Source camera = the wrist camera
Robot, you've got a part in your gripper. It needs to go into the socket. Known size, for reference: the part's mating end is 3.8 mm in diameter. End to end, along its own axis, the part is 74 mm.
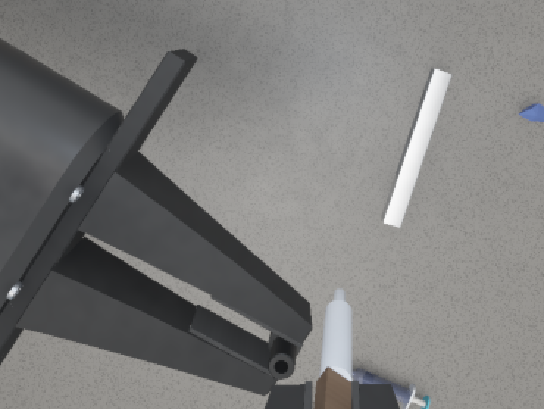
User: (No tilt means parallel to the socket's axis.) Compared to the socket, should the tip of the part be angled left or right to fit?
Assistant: Left.
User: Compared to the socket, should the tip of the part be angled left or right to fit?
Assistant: Left.
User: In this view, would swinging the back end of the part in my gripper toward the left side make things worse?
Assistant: Yes
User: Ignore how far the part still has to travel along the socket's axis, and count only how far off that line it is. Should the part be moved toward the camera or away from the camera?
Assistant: away from the camera
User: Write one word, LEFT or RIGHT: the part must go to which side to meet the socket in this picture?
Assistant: LEFT
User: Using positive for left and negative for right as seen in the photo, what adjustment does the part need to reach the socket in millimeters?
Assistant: +16 mm
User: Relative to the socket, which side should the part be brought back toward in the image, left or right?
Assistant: Left
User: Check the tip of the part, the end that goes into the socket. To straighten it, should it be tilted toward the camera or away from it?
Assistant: Away from it
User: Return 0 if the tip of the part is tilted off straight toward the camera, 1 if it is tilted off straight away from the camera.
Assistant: 0
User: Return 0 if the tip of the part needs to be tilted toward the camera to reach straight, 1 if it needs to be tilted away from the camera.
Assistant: 1
